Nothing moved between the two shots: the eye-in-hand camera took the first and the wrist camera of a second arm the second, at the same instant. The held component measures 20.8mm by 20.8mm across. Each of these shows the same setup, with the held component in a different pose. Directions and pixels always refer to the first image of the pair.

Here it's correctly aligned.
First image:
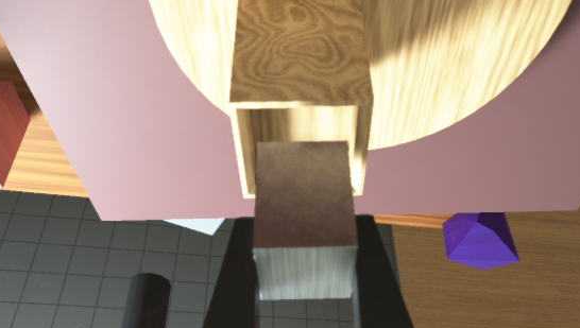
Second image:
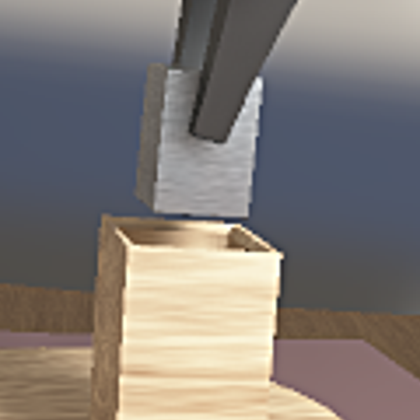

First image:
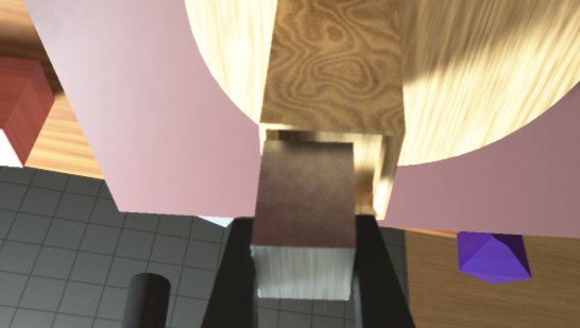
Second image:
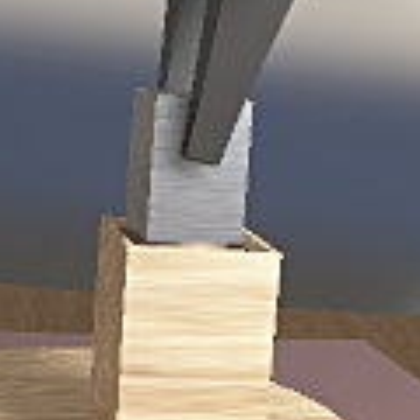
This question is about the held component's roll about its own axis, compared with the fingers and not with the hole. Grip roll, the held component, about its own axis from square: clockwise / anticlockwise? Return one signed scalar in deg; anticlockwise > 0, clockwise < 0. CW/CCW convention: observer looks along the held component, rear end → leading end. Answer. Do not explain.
0

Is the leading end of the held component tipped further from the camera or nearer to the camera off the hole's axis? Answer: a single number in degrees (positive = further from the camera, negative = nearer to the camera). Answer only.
1

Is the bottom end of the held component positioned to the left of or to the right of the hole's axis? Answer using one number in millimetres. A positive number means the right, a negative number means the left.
-5

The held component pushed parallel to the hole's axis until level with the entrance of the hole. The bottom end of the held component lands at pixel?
(308, 169)

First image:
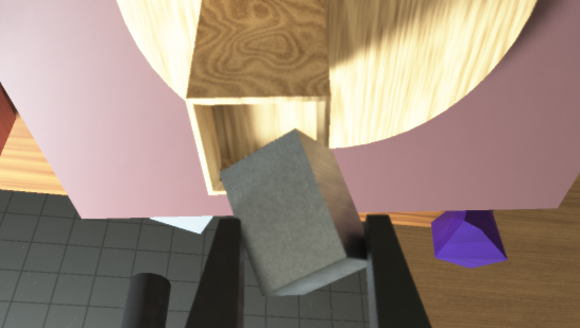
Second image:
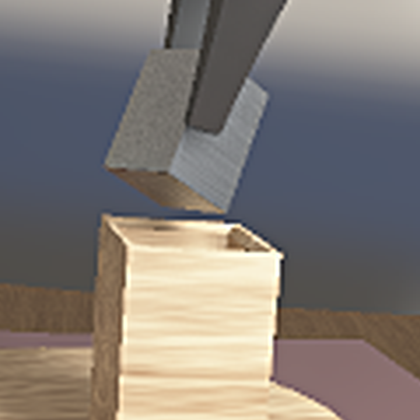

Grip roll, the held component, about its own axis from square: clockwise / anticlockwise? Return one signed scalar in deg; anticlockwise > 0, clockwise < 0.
27

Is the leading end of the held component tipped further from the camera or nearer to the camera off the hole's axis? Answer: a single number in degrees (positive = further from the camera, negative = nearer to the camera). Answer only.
-19

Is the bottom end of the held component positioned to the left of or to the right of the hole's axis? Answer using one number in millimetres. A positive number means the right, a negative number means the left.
4

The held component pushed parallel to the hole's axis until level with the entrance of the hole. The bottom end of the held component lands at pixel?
(278, 135)

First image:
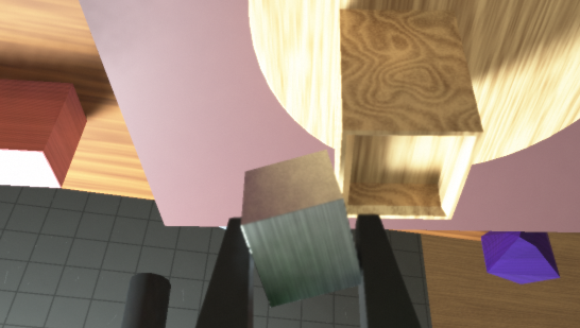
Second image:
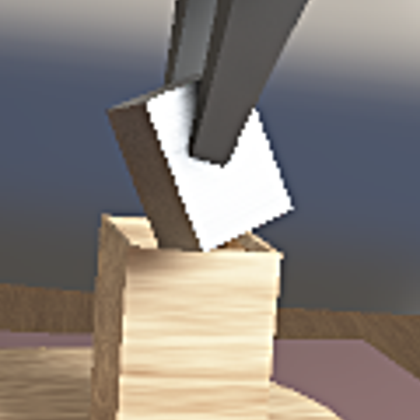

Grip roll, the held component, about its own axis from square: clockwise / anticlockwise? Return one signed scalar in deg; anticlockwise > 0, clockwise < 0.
13

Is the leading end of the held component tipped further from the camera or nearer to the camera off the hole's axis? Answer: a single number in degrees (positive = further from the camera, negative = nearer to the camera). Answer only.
26

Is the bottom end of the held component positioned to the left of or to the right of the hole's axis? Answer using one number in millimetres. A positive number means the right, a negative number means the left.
-27

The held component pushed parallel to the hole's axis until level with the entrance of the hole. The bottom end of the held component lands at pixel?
(297, 178)
